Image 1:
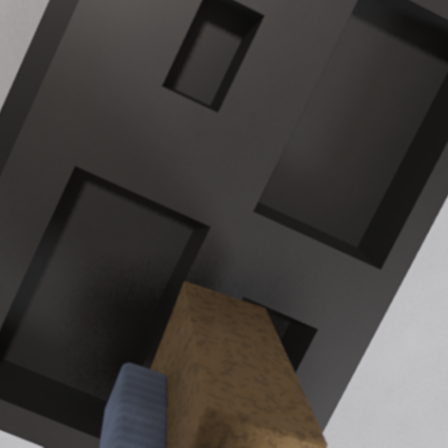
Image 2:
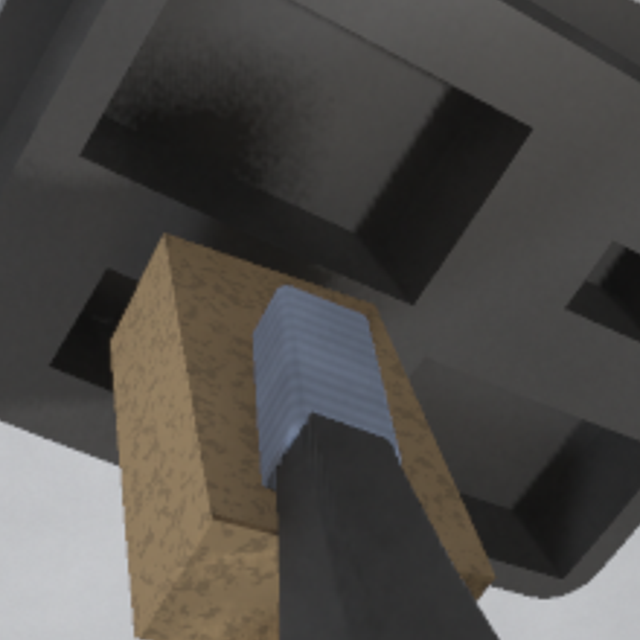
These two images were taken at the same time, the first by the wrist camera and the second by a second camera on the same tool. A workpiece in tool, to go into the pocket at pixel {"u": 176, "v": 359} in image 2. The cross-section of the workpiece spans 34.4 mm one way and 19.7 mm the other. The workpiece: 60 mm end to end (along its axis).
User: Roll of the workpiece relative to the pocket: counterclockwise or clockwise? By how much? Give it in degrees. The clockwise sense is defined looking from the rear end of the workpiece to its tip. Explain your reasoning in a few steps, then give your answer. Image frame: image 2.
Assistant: Across its tip, its midline runs from (139, 288) to (342, 353)
Matched to the pocket, that would run from (143, 280) to (337, 360)
So it's rolled about 5° counterclockwise
So: 5° counterclockwise

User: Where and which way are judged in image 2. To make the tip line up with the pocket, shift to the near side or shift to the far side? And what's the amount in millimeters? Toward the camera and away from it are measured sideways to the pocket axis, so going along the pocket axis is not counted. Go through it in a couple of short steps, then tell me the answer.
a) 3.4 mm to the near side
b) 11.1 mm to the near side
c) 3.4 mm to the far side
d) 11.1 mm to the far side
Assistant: Image 2: tip at (243, 322), pocket at (176, 359)
Image 1: tip at (198, 361), pocket at (249, 375)
Let g be the gap along the axis, d the offset away from image 2's camera, and s the offset to the right in image 2
s ≈ 11.3 mm
In image 2 it looks -3.9 mm out along the axis: 0.57 g + 0.82 d - 0.04 s = -3.9
In image 1 it looks -10.3 mm across the axis (right is positive): 1.0 d + 0.07 s = -10.3
Solving: g = 9.9 mm, d = -11.1 mm
So: d

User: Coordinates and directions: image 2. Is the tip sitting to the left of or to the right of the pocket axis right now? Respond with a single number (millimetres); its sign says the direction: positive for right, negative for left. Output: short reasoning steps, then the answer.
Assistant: Tip at (243, 322), pocket at (176, 359)
Gap along the axis ≈ 10.0 mm
Pushed straight in, it lands at (235, 288)
Its miss has a component of 71.7 px right
Scale that way ≈ 6.35 px/mm
Offset = 71.7 / 6.35 = 11.3 mm
So: +11.3
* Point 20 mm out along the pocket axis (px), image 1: (262, 415)
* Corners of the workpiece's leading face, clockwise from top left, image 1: (185, 282), (262, 308), (210, 437), (134, 413)
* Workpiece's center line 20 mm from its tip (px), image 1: (205, 402)
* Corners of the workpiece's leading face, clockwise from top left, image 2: (165, 234), (370, 304), (314, 400), (114, 338)
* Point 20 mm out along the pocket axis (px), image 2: (187, 435)
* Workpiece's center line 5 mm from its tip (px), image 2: (248, 341)
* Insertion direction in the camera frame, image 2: [-0.14, -0.32, 0.94]
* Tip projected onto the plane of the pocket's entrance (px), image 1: (195, 344)

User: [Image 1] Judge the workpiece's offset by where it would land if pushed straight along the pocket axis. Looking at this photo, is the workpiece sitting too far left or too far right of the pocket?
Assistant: It's sitting too far left.

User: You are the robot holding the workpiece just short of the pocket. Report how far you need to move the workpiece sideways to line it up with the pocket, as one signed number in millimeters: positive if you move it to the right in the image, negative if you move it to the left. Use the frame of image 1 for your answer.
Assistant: +11.0 mm
